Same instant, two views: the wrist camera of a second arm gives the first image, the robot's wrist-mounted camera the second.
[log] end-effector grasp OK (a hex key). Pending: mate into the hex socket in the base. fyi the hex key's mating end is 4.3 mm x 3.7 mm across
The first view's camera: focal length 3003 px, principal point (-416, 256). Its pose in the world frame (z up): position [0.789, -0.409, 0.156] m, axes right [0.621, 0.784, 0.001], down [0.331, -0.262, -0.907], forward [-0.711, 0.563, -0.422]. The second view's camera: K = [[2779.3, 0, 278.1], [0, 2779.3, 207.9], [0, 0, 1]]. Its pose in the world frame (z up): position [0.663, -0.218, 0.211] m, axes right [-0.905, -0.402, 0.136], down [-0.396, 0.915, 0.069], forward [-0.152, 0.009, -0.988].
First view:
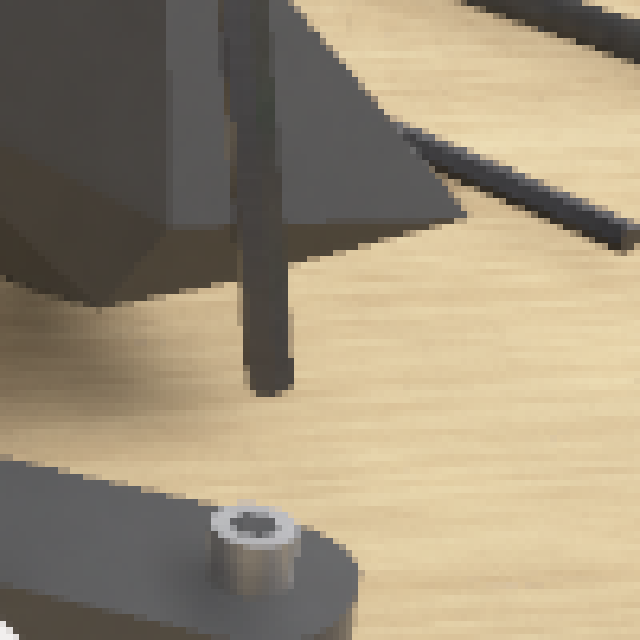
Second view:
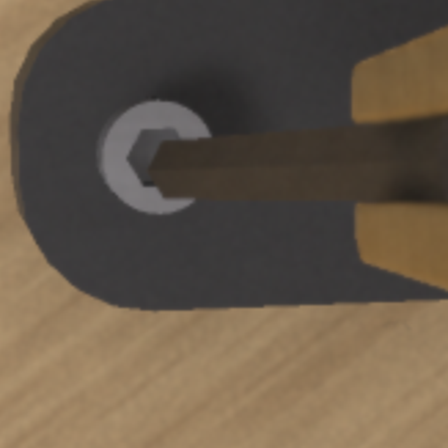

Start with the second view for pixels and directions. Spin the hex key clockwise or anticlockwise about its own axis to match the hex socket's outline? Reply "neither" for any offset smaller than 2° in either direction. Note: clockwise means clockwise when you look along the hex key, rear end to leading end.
neither
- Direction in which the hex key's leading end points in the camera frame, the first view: [0.16, 0.90, 0.41]
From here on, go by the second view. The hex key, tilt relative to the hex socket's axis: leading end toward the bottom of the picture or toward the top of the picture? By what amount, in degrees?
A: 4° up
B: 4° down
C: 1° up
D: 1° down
B
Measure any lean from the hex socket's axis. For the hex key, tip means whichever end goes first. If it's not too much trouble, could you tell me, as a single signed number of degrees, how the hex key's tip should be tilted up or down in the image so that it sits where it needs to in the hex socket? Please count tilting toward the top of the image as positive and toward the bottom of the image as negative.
+4°
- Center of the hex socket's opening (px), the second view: (159, 157)
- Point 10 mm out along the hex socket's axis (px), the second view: (173, 165)
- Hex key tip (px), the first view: (270, 387)
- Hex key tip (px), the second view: (178, 169)
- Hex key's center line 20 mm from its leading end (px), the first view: (255, 179)
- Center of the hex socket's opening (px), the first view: (254, 525)
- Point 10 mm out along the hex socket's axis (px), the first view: (265, 426)
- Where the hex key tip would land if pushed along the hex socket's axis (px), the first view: (255, 524)
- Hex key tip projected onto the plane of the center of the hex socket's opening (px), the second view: (158, 158)
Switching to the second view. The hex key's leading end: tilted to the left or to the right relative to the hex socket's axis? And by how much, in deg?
Left, 8°
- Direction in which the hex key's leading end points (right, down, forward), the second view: [-0.28, 0.00, 0.96]
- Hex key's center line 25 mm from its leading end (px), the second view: (288, 165)
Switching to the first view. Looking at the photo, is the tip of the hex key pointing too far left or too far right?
It's pointing too far right.
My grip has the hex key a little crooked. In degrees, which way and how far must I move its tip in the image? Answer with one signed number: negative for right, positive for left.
9°
